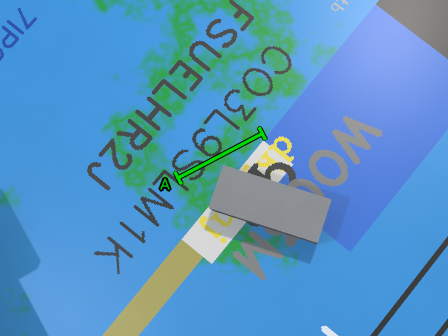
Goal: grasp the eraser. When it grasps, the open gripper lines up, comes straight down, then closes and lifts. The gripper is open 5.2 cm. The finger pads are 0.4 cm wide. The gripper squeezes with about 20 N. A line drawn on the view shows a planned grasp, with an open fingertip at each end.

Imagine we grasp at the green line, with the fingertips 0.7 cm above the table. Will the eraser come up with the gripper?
No
